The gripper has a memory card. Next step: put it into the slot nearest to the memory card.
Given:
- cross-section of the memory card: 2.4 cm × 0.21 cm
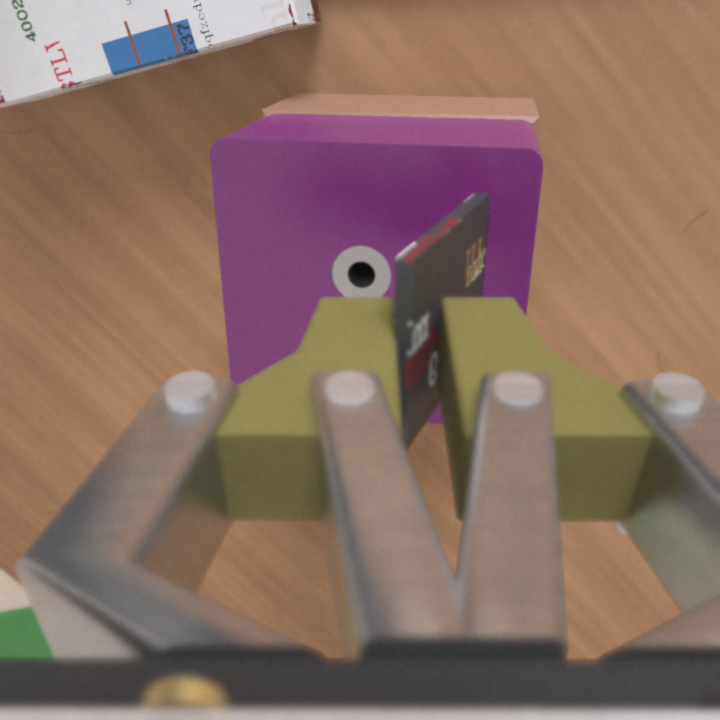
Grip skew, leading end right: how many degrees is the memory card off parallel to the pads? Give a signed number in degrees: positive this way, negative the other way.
24

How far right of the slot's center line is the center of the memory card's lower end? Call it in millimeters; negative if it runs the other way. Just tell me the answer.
0.6

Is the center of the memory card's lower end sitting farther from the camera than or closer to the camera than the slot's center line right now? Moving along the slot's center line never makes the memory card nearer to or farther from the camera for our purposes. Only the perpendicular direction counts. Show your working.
Leading end at (476, 272), slot at (471, 281)
Gap along the axis ≈ 7.2 mm
Pushed straight in, it lands at (478, 257)
Its miss has a component of 24.1 px closer to the camera
Scale that way ≈ 5.95 px/mm
Offset = 24.1 / 5.95 = 4.1 mm
=> Closer

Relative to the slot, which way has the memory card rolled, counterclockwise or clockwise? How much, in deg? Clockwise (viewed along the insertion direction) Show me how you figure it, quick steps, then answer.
Across its leading end, its midline runs from (469, 272) to (483, 273)
Matched to the slot, that would run from (469, 272) to (483, 273)
So it's rolled about 0°
=> 0°

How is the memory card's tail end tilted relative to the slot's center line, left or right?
Left

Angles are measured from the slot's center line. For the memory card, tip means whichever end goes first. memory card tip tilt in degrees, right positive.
14
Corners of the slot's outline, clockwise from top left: (466, 202), (489, 203), (477, 353), (455, 351)
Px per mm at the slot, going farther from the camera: 5.9
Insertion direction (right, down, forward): [0.17, -0.44, 0.88]
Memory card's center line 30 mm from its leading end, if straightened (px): (468, 361)
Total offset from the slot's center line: 4.1 mm
